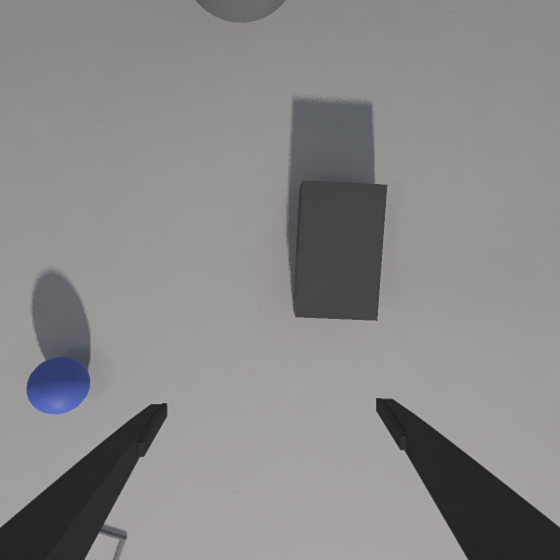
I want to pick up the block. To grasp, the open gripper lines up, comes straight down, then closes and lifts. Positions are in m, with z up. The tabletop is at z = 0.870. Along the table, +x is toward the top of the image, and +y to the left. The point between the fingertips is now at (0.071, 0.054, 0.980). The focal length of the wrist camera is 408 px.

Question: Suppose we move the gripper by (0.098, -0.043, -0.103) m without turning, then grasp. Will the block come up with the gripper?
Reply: Yes.

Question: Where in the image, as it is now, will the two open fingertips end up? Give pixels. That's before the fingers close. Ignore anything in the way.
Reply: (271, 192) and (404, 190)

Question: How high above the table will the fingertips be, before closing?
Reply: 0.007 m
